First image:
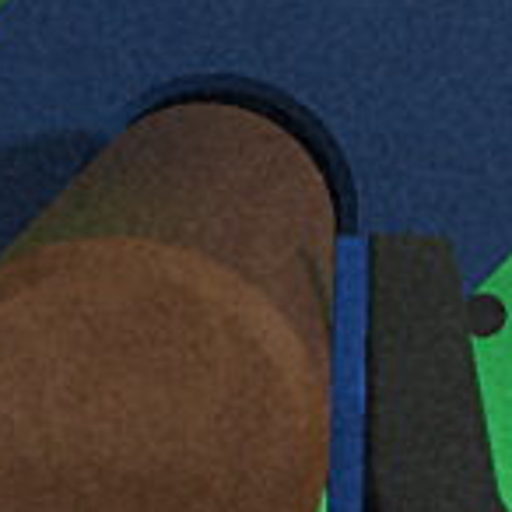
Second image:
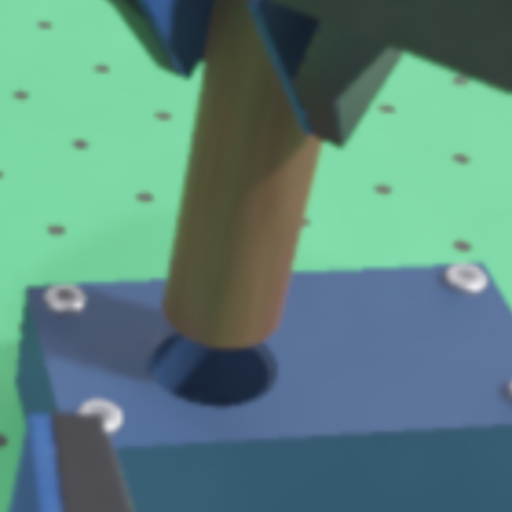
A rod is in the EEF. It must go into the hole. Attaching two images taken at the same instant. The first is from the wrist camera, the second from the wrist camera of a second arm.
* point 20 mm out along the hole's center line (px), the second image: [233, 258]
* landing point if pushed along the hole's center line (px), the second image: [209, 361]
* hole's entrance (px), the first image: [215, 215]
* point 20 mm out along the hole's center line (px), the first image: [200, 251]
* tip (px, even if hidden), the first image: [206, 230]
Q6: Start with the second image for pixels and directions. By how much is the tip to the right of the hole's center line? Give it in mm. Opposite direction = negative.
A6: -0.2
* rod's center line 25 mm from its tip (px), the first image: [182, 286]
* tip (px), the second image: [219, 315]
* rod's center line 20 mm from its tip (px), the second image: [242, 206]
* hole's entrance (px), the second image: [210, 362]
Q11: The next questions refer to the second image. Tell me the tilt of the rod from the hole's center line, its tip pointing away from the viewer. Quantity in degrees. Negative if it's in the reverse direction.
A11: 0.5
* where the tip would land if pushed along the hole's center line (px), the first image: [213, 215]
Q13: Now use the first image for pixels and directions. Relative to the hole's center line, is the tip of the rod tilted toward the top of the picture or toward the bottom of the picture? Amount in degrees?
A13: 0.6° up
